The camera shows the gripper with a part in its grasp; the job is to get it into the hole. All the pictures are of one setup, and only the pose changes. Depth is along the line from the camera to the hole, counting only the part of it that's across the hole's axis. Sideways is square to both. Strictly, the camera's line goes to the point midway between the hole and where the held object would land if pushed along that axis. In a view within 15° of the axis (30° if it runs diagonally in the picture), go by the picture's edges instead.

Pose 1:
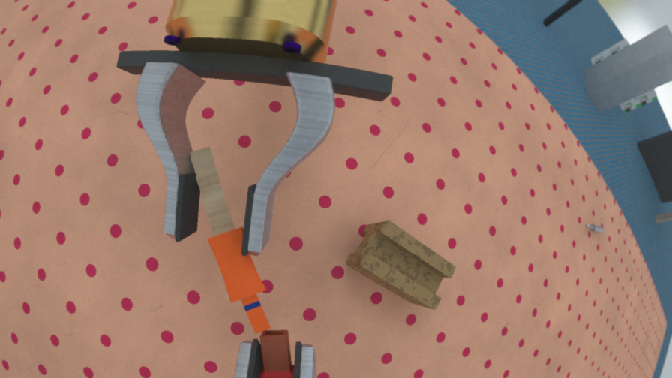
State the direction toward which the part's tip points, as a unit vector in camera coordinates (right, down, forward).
[0.37, 0.92, -0.13]

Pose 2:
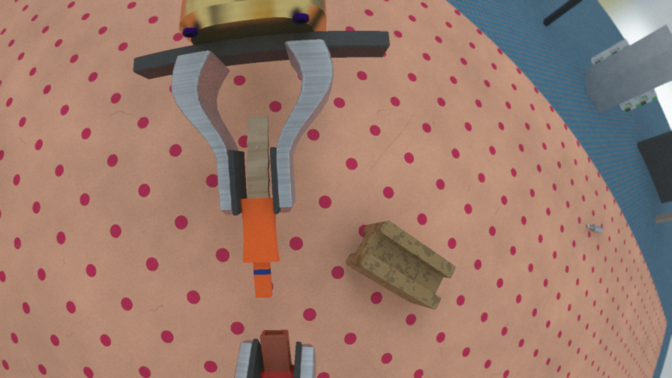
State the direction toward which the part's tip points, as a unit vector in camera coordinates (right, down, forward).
[0.06, 0.99, -0.14]

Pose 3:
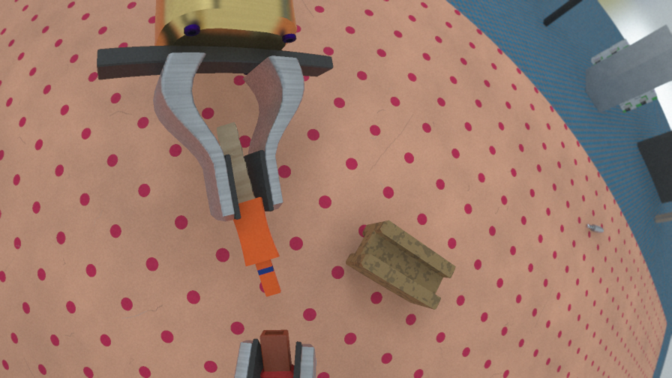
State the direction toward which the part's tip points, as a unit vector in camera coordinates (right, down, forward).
[0.30, 0.95, -0.10]

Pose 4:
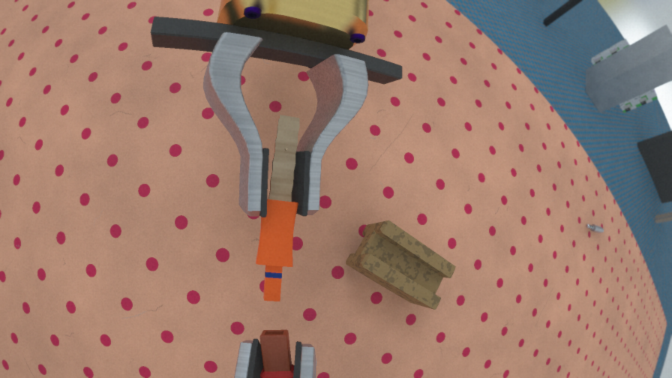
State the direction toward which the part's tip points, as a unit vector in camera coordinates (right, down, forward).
[-0.08, 0.99, -0.15]

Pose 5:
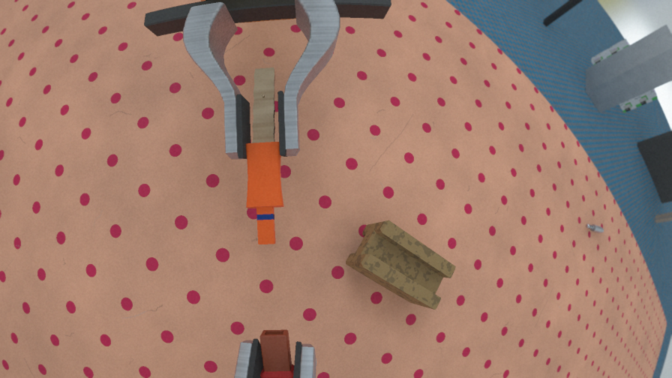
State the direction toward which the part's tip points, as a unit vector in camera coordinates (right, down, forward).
[0.06, 0.99, -0.14]

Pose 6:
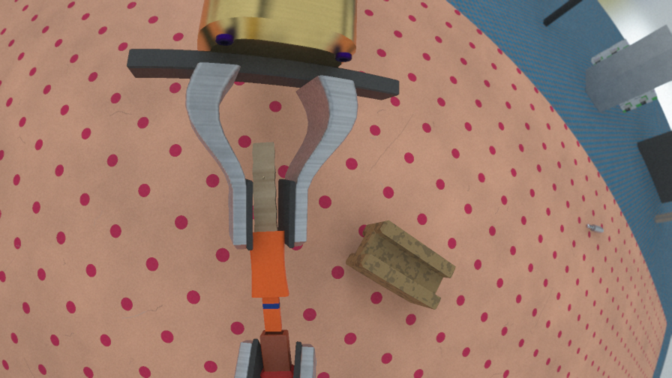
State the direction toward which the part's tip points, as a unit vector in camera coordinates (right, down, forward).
[0.06, 0.99, -0.14]

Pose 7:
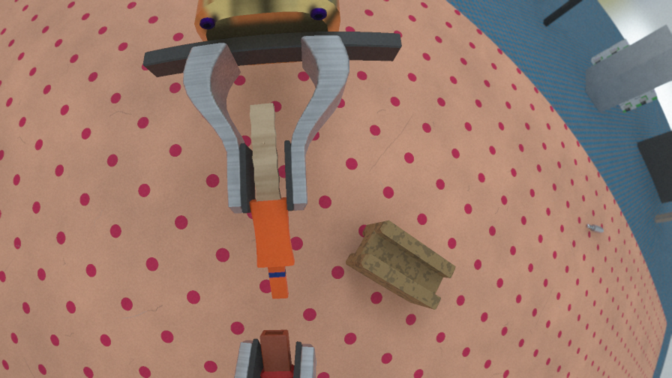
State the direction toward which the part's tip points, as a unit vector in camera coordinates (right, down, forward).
[0.07, 0.99, 0.12]

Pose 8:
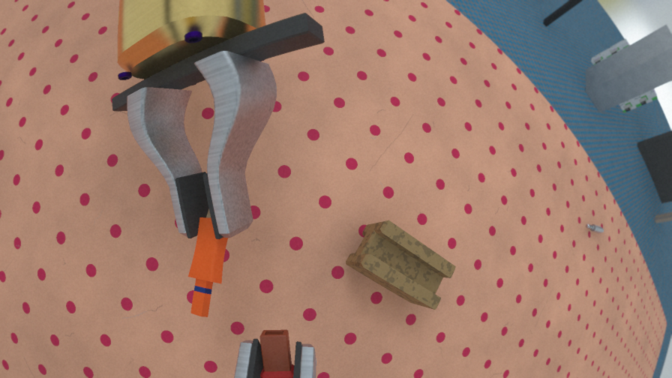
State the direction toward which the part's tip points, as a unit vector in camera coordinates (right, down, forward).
[-0.11, 0.93, -0.36]
